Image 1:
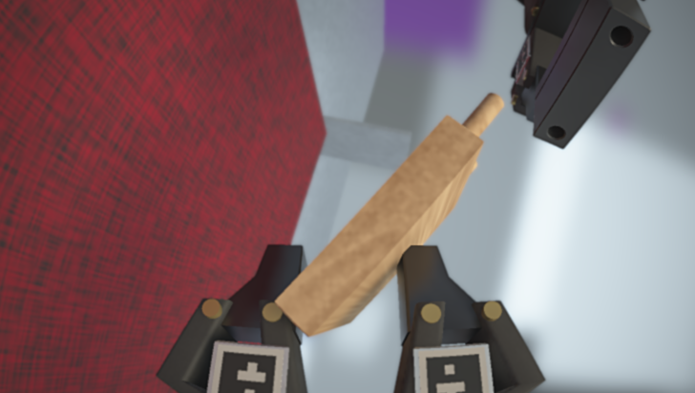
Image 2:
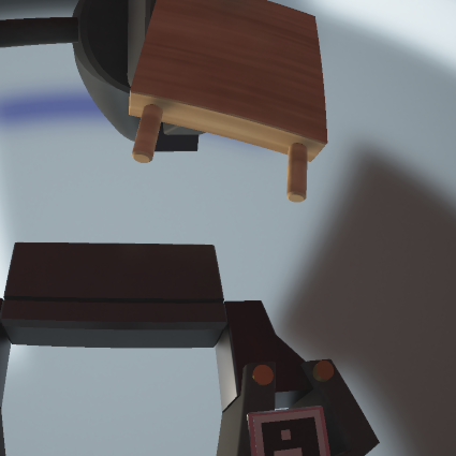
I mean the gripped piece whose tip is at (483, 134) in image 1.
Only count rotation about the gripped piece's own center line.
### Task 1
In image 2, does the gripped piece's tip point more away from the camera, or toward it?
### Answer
toward

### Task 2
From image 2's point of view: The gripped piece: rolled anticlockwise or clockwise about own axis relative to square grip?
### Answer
clockwise

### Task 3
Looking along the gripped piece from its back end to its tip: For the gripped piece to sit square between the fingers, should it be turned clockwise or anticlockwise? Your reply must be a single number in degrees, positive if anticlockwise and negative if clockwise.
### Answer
-12
